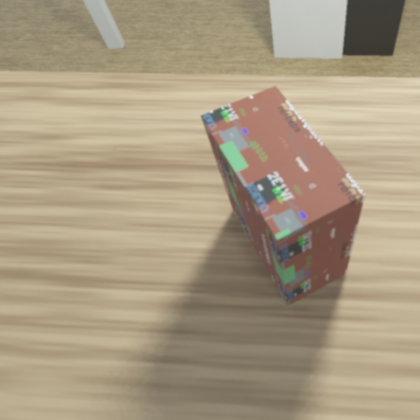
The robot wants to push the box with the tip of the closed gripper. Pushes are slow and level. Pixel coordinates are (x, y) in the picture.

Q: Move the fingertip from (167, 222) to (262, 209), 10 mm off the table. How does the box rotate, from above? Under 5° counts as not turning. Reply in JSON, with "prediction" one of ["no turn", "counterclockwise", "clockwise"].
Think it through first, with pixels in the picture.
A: In the picture, it goes mostly right.
The center of mass is at (282, 204). Projected to the push's height, it's at (285, 232).
The push's line passes above the center of mass.
Pushing right, above the center of mass, turns it clockwise.
Answer: {"prediction": "clockwise"}
